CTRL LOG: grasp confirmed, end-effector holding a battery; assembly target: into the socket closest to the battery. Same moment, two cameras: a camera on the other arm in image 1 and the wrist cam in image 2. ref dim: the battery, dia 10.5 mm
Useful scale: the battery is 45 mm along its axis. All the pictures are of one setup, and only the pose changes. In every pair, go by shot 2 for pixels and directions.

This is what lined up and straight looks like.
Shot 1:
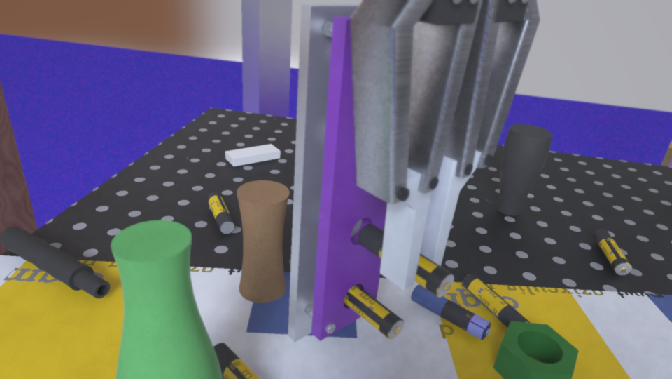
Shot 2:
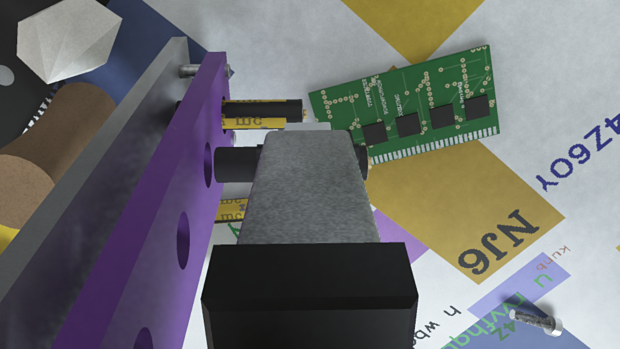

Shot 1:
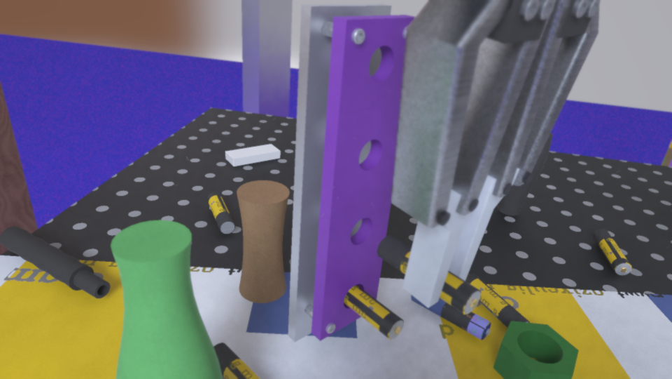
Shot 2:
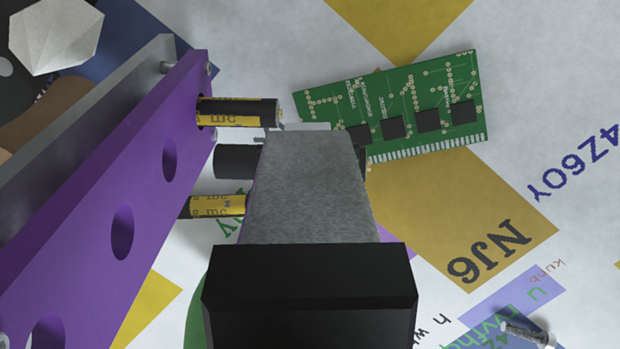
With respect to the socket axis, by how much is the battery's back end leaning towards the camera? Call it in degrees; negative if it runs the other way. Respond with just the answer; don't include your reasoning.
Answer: 0

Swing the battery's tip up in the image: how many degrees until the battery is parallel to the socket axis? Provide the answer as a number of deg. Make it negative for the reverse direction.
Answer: 0

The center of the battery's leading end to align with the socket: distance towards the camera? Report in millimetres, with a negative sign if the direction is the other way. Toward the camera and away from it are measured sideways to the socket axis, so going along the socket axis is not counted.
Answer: 0
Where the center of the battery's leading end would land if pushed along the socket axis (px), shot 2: [169, 159]

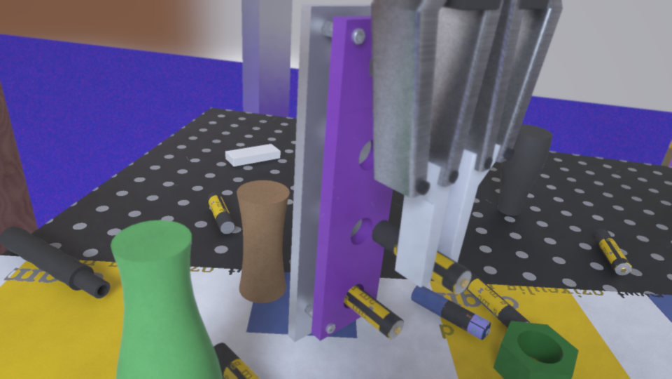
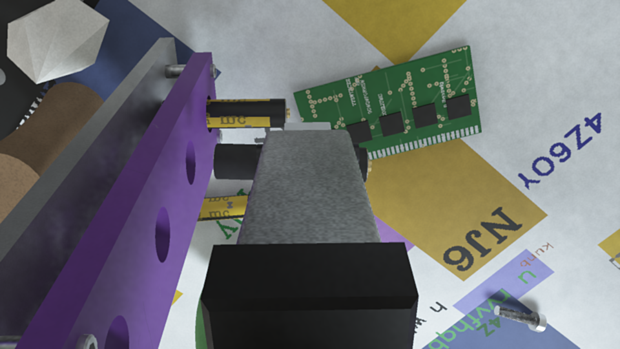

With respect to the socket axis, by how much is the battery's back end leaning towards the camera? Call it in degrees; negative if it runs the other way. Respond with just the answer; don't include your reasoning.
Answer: 0

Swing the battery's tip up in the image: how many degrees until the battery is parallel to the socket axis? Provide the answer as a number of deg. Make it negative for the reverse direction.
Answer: -2

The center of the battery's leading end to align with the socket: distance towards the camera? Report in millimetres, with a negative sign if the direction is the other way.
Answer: -5
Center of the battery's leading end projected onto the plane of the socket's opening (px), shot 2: [187, 161]

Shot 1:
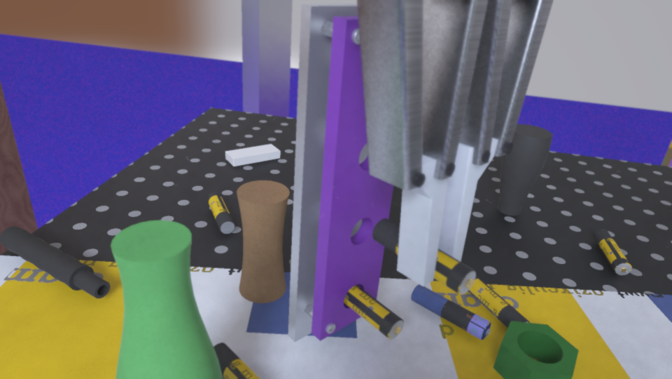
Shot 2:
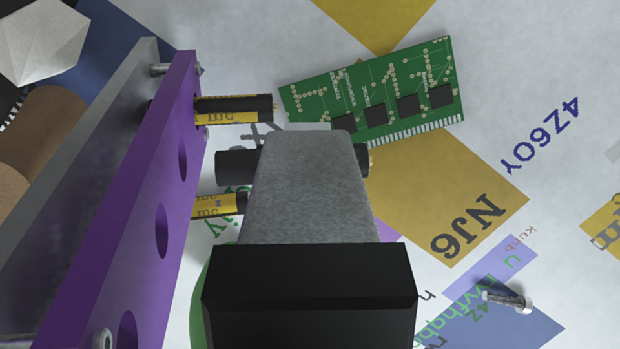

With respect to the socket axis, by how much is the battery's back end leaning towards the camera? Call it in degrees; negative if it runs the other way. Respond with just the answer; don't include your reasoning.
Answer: 0

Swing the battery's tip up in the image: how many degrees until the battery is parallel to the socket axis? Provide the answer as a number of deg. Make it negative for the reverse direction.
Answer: 0

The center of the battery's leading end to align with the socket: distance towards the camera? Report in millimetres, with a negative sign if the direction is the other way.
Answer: -6
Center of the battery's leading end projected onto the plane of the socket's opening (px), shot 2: [179, 170]

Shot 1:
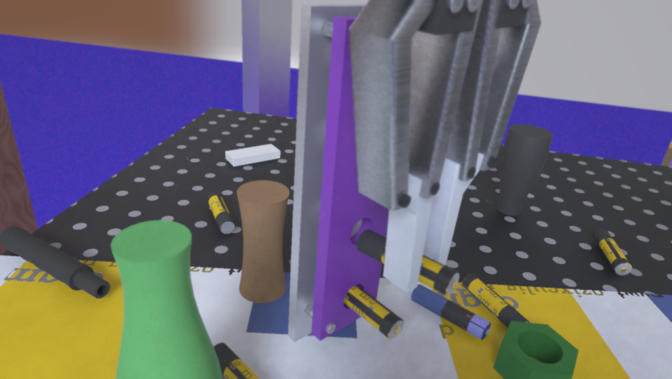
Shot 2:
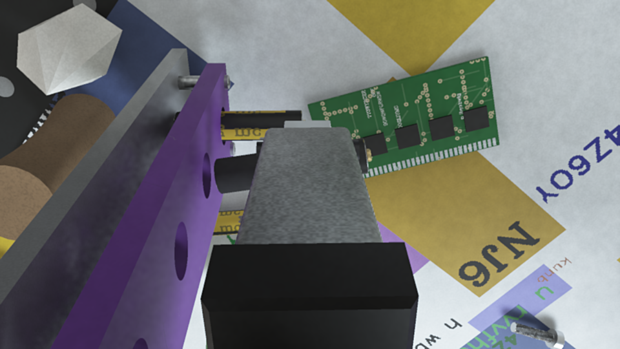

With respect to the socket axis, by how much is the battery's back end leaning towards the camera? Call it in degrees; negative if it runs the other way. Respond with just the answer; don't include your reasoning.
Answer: 5

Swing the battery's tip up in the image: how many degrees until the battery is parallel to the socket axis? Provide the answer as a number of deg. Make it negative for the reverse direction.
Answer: 7

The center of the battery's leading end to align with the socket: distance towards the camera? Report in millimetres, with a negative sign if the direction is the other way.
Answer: 3
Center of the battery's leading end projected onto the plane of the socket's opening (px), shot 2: [208, 176]
